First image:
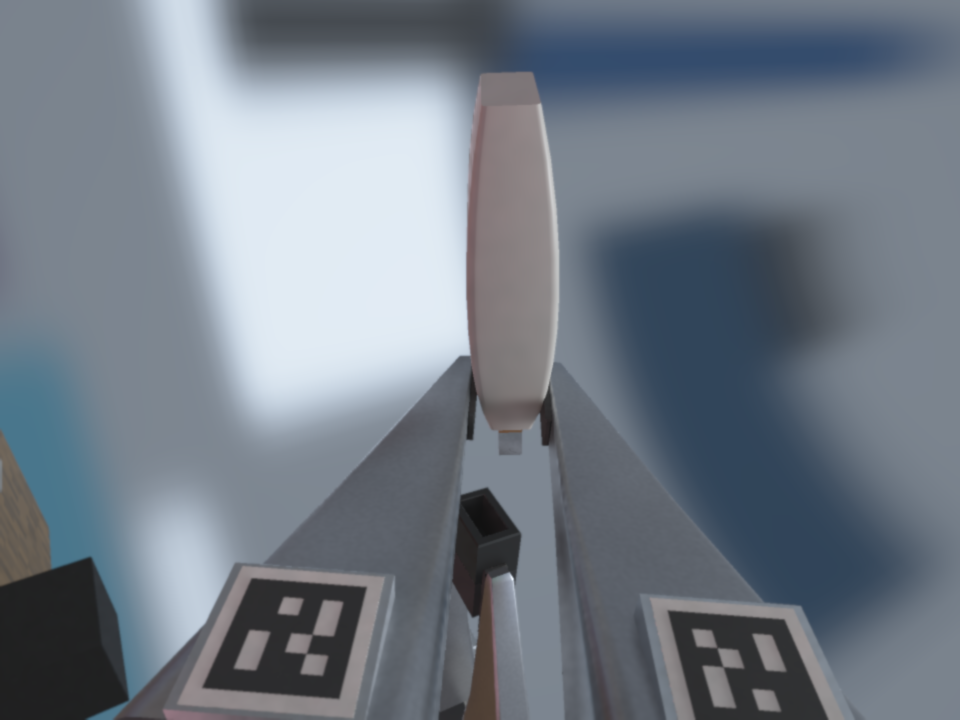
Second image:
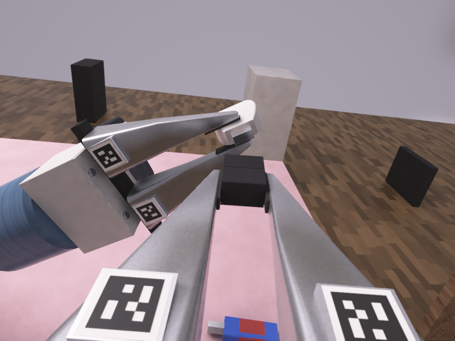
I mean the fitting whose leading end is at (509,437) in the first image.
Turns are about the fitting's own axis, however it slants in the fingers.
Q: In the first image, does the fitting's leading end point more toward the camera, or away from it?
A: Away
